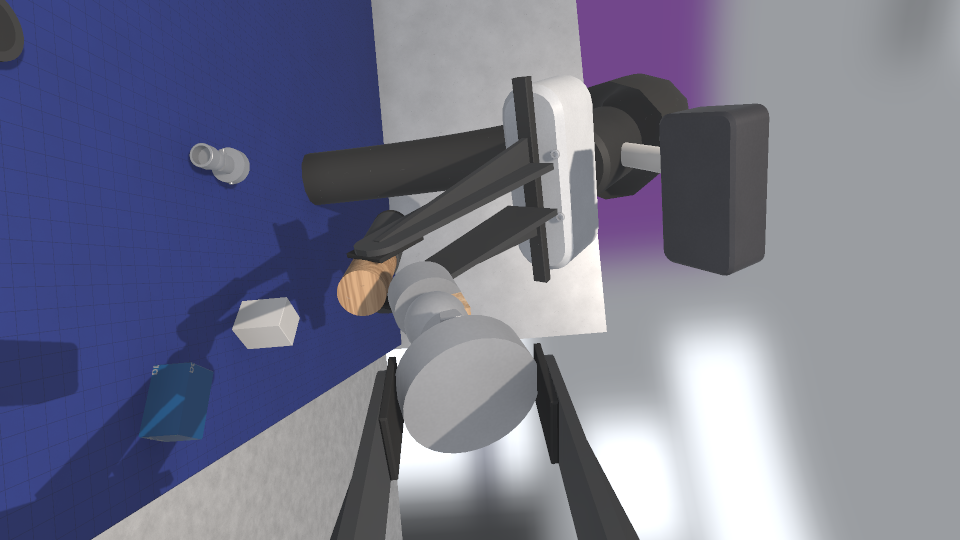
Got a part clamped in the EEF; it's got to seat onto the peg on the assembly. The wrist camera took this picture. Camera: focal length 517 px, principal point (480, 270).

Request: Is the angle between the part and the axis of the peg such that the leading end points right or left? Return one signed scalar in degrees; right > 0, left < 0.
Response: -18
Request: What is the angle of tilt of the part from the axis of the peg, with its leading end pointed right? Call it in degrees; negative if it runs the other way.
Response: -18
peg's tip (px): (361, 293)
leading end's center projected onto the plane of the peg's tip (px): (421, 285)
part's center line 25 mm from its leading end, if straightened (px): (416, 321)
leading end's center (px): (421, 291)
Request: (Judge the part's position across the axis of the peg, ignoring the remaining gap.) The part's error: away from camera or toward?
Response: Toward the camera.
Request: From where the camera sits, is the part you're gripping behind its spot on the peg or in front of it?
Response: In front
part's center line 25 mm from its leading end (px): (441, 331)
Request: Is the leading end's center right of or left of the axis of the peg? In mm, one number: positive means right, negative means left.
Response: 18.9
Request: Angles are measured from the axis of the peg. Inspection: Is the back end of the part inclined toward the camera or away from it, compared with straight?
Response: The back end is inclined 4° away from the camera.
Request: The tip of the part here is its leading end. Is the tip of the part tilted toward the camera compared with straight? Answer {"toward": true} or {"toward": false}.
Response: {"toward": true}
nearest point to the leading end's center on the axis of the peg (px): (359, 299)
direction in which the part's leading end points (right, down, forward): [-0.33, -0.44, 0.83]
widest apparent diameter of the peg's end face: 49 px
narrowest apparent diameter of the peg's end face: 45 px
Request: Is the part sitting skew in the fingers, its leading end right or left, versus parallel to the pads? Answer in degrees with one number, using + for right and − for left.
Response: -15
